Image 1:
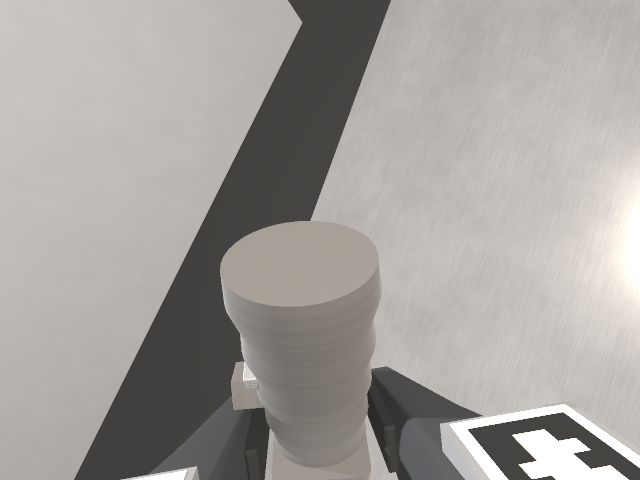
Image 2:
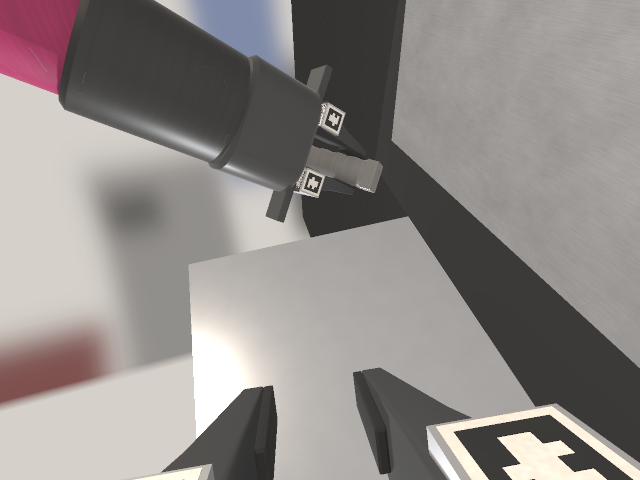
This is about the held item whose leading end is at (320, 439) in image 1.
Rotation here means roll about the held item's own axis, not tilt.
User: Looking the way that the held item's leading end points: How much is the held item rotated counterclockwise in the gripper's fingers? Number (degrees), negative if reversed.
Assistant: -4

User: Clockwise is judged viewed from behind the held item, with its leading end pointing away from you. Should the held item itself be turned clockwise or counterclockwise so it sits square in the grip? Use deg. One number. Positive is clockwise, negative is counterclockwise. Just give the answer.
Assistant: -4

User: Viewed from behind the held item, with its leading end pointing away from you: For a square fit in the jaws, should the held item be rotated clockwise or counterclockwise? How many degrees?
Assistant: 4 degrees counterclockwise

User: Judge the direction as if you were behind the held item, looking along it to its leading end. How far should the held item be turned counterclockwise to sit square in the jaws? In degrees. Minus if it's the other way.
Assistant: 4
